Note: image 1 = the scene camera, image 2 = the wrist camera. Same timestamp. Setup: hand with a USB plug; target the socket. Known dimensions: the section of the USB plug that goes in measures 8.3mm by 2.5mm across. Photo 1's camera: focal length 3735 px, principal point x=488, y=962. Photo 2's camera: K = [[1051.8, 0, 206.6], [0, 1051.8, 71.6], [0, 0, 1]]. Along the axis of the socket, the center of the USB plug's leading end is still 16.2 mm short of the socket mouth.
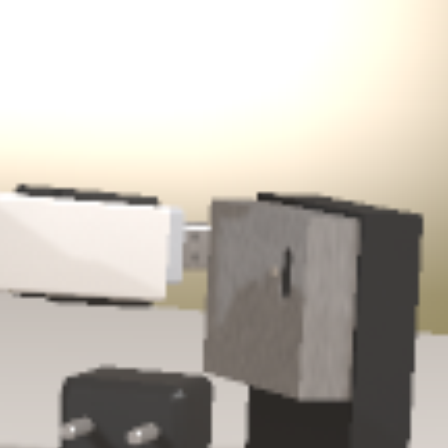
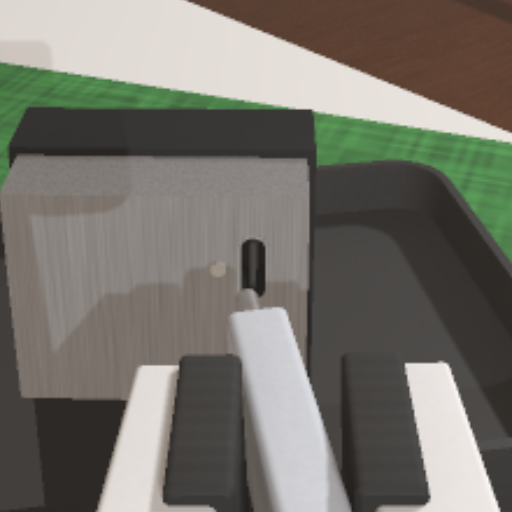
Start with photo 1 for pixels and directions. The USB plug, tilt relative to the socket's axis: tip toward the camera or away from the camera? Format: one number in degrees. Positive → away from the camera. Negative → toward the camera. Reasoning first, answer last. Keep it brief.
If it were straight, the USB plug would be seen about 63° from end-on
It's seen about 53° from end-on
Its tail end leans 63 - 53 = 10° toward the camera, so its tip points away from the camera
Answer: 10
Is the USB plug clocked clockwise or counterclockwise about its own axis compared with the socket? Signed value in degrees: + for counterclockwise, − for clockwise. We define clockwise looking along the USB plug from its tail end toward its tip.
2
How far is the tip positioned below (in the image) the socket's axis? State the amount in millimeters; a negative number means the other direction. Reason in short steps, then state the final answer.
Tip at x=205, y=246, socket at x=287, y=273
Gap along the axis ≈ 16.2 mm
Pushed straight in, it lands at x=287, y=248
Its miss has a component of 25.3 px up in the image
Scale that way ≈ 5.76 px/mm
Offset = 25.3 / 5.76 = 4.4 mm
Answer: -4.4
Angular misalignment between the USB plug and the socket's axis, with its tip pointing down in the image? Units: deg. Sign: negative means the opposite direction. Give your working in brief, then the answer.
Tip at x=205, y=246
10 mm back along its center line: x=159, y=245
If it were straight, that would be at x=154, y=245
The difference has a component of 0.4 px down in the image
At about 5.89 px/mm, that's 0.4 / 5.89 = 0.1 mm
Its tail end leans asin(0.1 / 10) = 1° that way, so its tip points up in the image
Answer: -1
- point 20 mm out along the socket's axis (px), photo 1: x=186, y=271
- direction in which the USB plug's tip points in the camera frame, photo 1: [0.75, -0.11, 0.65]
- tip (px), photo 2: x=247, y=319
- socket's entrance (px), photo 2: x=253, y=268
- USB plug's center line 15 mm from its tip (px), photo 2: x=272, y=411
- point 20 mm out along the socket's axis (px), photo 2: x=250, y=374
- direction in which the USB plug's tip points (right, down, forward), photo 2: [-0.13, -0.38, 0.92]
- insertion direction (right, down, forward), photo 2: [0.06, -0.40, 0.92]
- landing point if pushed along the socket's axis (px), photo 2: x=249, y=239
